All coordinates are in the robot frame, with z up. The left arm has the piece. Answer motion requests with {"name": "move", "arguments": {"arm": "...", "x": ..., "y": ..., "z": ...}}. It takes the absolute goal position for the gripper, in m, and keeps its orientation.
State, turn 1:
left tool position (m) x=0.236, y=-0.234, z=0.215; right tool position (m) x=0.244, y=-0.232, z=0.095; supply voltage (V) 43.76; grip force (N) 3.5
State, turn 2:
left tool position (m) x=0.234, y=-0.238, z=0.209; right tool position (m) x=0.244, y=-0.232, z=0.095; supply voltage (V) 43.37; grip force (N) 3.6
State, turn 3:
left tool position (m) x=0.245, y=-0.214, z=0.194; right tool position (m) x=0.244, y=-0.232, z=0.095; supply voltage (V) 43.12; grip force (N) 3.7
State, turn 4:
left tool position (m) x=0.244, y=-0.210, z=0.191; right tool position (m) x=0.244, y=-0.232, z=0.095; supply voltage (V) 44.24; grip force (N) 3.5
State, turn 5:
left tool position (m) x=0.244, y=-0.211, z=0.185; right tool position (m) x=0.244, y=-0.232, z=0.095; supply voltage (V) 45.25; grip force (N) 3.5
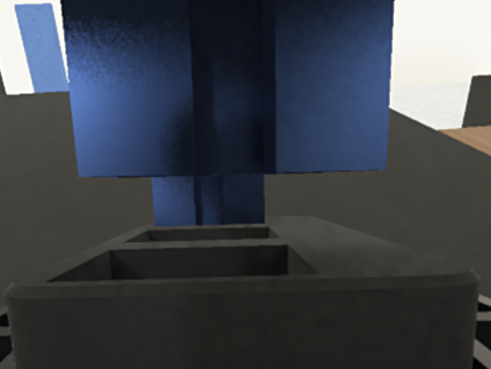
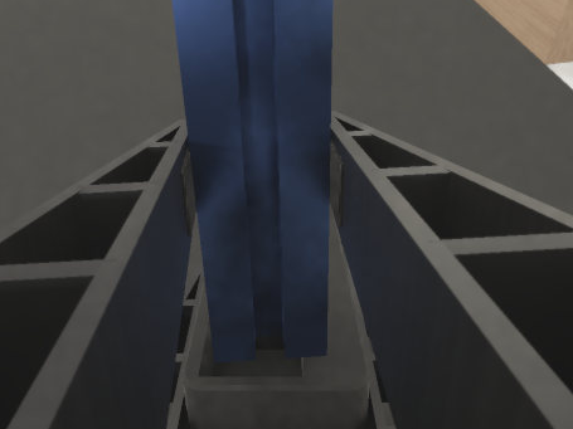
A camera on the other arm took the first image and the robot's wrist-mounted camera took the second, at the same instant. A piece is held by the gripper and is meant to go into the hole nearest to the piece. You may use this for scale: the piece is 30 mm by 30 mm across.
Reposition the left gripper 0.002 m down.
{"name": "move", "arguments": {"arm": "left", "x": 0.244, "y": -0.211, "z": 0.183}}
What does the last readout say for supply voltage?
45.25 V
